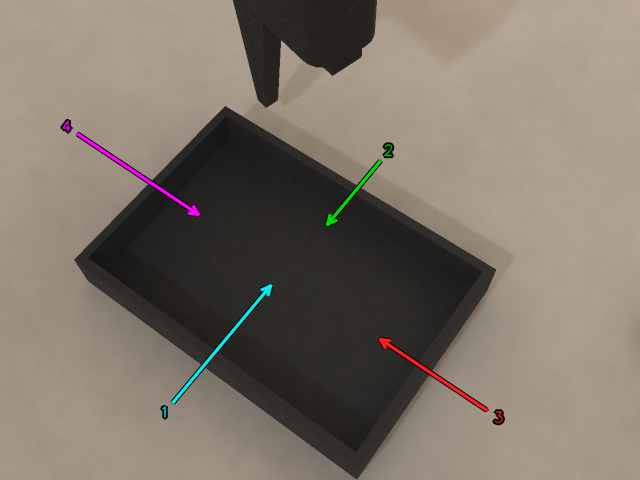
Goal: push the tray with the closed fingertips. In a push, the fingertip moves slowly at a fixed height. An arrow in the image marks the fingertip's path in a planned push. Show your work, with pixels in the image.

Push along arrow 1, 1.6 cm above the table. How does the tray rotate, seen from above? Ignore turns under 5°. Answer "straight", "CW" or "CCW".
Center of mass: [285, 279]
Path: [173, 402] to [270, 286]
The line of the push goes through the center of mass.
That leaves almost no lever to turn it.
Answer: straight
